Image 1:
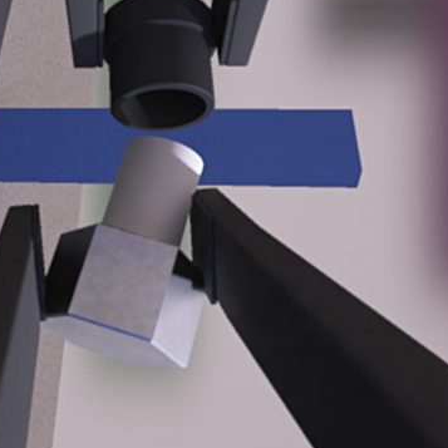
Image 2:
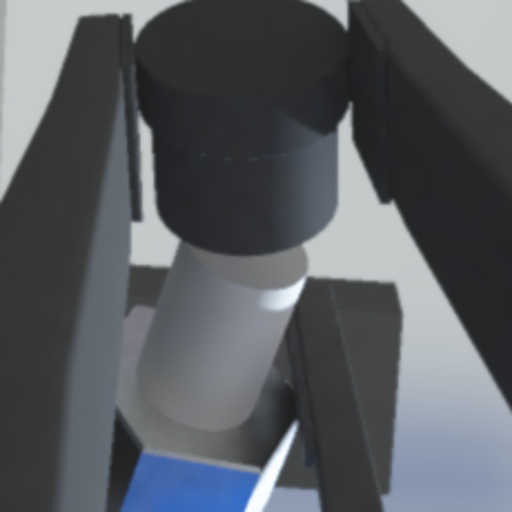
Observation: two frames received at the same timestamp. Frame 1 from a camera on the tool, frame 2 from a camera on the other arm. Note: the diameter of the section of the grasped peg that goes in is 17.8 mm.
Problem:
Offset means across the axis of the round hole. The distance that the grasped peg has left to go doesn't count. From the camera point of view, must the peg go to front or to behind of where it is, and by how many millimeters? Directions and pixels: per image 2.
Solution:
To front, 3.5 mm

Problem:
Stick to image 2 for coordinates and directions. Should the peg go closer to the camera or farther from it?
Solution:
Closer

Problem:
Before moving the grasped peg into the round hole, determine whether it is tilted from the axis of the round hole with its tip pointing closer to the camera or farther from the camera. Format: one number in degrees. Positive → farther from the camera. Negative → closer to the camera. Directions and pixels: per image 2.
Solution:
1
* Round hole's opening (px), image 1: [162, 109]
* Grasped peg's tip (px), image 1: [164, 155]
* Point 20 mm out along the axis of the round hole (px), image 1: [168, 190]
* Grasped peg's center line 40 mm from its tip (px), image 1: [113, 324]
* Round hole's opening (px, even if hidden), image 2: [246, 199]
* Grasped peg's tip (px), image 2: [246, 245]
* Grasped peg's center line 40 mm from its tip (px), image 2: [166, 463]
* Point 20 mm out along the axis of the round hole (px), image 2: [250, 320]
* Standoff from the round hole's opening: 10.1 mm
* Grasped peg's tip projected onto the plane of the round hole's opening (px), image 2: [244, 183]
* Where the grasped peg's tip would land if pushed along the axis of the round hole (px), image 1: [161, 116]
